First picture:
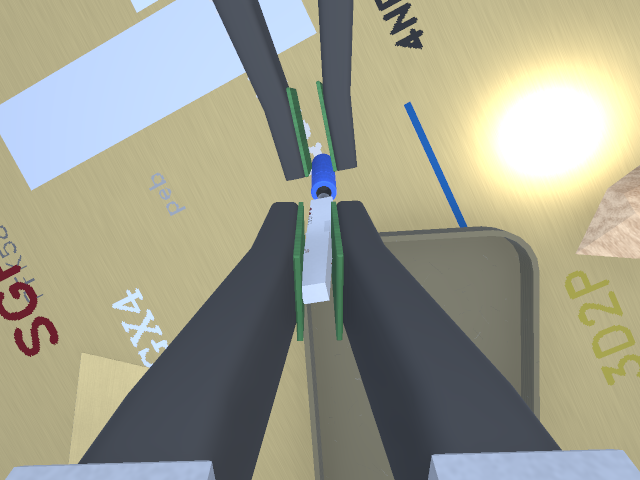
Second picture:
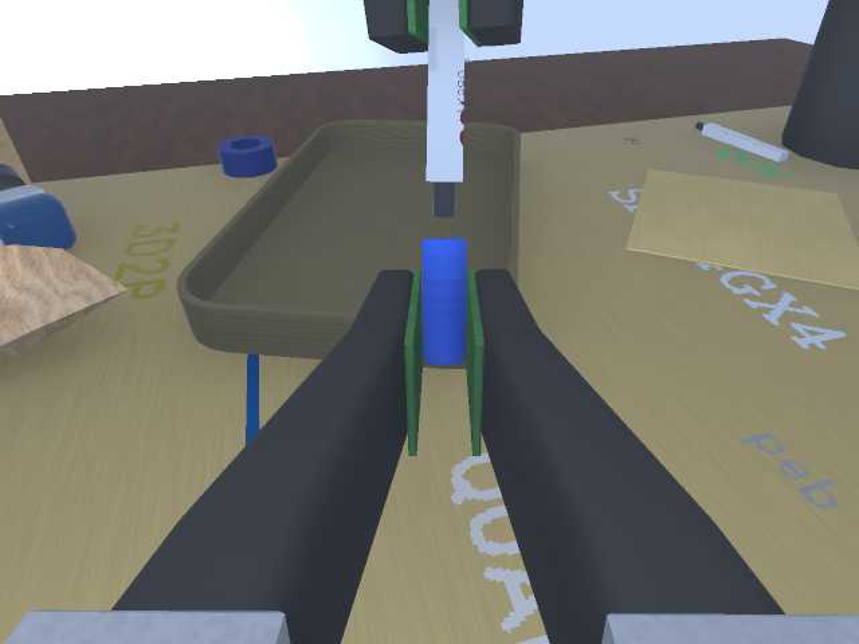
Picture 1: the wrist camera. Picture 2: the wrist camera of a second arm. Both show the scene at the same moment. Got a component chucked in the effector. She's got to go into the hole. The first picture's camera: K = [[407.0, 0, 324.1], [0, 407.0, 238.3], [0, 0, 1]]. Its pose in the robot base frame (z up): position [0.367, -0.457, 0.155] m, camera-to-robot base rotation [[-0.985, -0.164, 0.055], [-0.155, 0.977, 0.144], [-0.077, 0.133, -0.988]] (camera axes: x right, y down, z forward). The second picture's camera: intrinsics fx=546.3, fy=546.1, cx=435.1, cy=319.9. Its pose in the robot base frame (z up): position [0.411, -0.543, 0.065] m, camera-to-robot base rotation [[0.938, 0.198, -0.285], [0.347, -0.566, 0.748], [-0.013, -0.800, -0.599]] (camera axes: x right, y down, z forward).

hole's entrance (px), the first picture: (323, 193)
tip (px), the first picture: (323, 199)
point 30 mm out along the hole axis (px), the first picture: (325, 242)
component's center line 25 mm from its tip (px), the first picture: (320, 229)
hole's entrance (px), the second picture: (444, 238)
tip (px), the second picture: (444, 216)
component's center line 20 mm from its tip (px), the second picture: (445, 107)
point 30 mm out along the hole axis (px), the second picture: (443, 78)
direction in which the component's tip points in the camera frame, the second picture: [-0.01, 0.95, 0.32]
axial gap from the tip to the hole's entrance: 4.4 mm
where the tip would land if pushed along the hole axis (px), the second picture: (444, 238)
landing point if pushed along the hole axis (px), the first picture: (323, 192)

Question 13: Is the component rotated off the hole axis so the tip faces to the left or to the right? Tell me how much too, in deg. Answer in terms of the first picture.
2° right

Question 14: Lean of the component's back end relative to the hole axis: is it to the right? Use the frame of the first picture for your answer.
no

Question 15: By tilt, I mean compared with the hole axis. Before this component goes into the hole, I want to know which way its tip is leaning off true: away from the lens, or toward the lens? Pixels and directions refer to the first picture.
Away from the lens

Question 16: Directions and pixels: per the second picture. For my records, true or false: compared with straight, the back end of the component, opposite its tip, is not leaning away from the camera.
True
